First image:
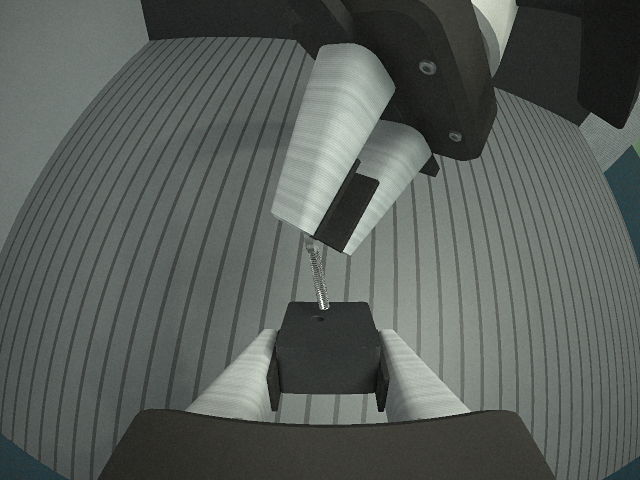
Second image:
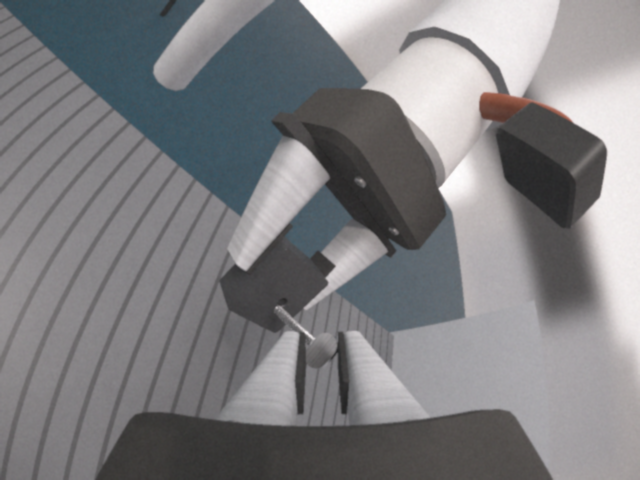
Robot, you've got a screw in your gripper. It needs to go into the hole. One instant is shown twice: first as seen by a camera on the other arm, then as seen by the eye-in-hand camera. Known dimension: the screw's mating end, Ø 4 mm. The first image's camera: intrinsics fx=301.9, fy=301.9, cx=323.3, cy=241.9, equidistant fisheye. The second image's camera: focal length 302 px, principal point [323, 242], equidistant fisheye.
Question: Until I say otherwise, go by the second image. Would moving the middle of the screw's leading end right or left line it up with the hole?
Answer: right
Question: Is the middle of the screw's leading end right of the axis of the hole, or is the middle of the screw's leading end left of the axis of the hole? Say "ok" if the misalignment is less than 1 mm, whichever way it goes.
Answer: left
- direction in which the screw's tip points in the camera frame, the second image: [-0.66, -0.41, 0.63]
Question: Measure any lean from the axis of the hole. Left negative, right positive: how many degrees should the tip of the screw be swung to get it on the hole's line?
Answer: 14°
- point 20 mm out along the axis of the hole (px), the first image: [317, 265]
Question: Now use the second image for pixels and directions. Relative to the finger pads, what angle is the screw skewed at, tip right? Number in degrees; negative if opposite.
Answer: -41
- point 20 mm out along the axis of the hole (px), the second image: [300, 334]
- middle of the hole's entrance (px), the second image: [282, 302]
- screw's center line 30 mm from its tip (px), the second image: [323, 352]
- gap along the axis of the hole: 3 mm
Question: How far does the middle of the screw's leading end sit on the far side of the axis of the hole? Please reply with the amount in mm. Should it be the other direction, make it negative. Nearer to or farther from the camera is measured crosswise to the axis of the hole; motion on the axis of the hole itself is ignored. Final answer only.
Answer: -1
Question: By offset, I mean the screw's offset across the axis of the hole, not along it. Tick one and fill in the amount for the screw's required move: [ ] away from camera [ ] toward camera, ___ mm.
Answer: Away from camera, 1 mm
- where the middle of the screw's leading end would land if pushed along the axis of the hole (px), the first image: [324, 315]
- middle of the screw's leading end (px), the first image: [324, 307]
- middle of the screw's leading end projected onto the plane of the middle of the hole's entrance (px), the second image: [274, 304]
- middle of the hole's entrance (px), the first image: [317, 318]
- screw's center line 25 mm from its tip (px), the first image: [312, 245]
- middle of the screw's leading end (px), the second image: [277, 309]
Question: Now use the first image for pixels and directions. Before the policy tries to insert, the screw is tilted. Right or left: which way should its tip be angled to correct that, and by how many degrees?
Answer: Left, 9 degrees
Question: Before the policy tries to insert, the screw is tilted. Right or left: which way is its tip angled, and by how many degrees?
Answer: Right, 9 degrees
